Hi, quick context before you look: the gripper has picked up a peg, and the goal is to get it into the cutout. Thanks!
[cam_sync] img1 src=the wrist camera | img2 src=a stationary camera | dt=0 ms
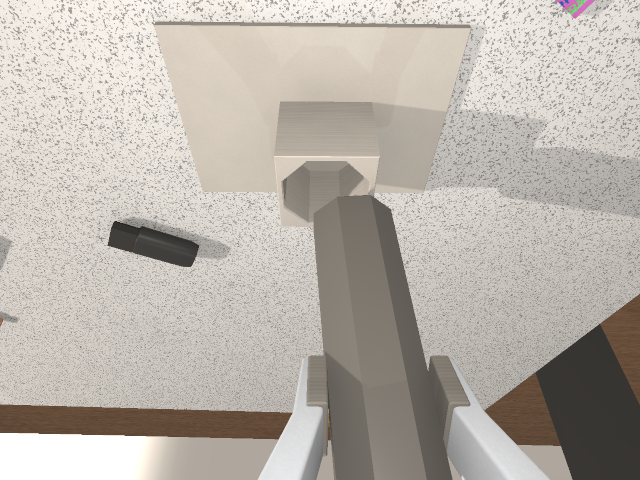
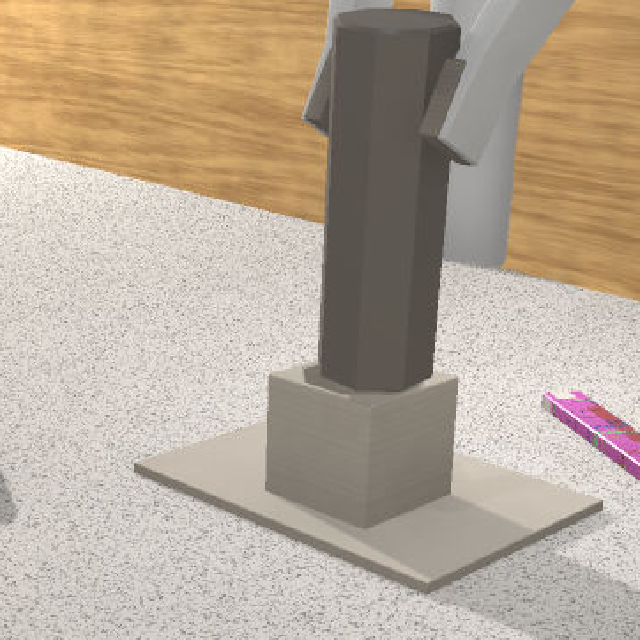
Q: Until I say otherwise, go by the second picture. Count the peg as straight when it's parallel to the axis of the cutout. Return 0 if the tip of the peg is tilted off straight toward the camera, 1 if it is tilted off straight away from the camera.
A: 1

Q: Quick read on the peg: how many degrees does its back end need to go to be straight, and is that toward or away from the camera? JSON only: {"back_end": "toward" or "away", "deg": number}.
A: {"back_end": "away", "deg": 6}

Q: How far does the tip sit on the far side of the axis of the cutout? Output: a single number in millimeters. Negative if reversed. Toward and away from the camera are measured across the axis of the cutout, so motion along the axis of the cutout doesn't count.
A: -15

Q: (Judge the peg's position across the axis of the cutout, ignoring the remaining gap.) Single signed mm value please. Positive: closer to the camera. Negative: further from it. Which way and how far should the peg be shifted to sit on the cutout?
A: -15

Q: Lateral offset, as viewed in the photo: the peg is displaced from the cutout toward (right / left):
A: Right

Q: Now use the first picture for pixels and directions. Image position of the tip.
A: (350,219)

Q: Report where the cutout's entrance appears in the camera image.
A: (325,195)

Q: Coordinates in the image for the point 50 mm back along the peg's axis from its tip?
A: (365,316)

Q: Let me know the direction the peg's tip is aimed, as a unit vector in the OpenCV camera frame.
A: [-0.07, -0.82, 0.57]

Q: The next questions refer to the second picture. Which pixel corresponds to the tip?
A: (374,370)

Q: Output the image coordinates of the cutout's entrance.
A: (363,375)

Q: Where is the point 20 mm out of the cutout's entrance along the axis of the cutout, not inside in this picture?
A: (366,317)

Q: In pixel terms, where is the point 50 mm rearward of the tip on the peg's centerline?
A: (383,220)

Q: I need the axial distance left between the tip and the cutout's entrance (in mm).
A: 7 mm

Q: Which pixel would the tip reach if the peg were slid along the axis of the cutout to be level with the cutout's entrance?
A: (373,389)

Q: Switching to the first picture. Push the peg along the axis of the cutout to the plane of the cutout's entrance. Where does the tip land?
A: (350,209)
